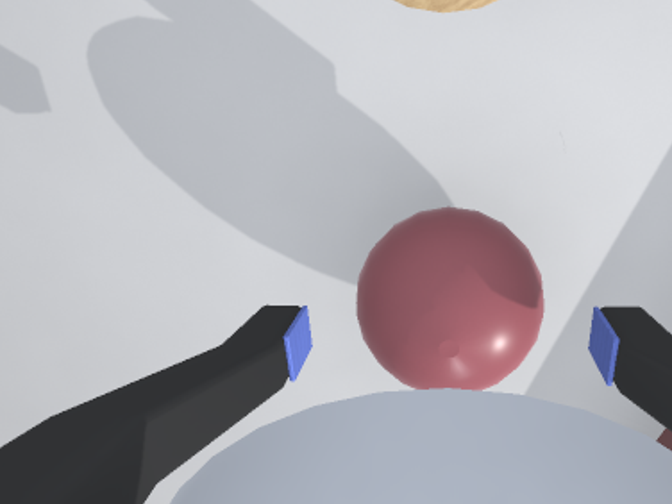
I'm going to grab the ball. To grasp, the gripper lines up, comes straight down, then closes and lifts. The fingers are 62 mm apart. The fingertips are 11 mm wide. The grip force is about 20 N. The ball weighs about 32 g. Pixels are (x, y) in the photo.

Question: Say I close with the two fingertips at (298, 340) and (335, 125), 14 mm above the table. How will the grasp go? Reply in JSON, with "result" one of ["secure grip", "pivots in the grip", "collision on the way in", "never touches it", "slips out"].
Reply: {"result": "never touches it"}
